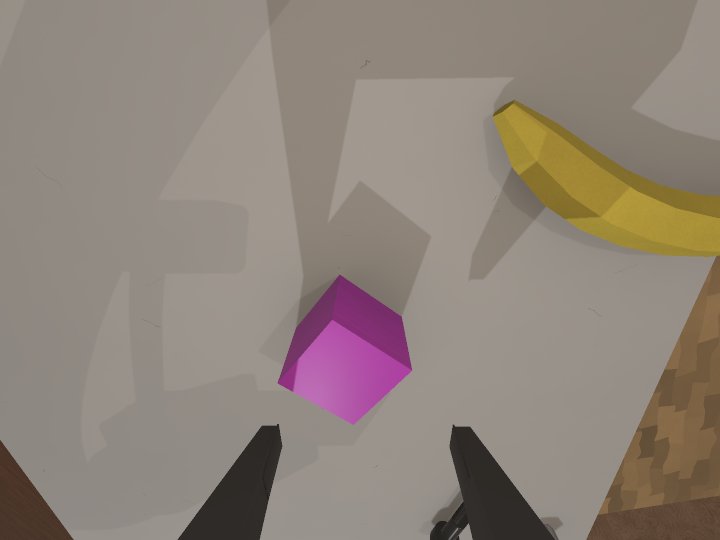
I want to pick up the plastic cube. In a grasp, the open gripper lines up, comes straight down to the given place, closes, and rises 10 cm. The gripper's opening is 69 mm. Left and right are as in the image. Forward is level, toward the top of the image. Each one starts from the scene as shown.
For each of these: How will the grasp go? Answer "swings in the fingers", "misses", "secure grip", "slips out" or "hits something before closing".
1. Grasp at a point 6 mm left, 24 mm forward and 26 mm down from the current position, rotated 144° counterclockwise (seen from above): secure grip
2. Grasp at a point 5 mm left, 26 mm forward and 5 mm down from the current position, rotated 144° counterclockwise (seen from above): misses
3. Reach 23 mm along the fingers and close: slips out
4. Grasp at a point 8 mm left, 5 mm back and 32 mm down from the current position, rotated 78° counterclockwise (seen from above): hits something before closing
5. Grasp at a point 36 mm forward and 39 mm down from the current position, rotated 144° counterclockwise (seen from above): secure grip
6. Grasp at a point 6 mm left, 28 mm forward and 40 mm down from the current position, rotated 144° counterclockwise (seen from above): secure grip
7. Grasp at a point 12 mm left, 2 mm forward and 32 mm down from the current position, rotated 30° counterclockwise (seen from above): hits something before closing
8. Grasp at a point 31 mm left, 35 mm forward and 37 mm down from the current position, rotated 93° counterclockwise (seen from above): slips out
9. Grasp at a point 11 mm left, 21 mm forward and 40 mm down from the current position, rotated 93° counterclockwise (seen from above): secure grip
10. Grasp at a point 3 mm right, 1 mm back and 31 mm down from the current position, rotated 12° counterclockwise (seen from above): slips out
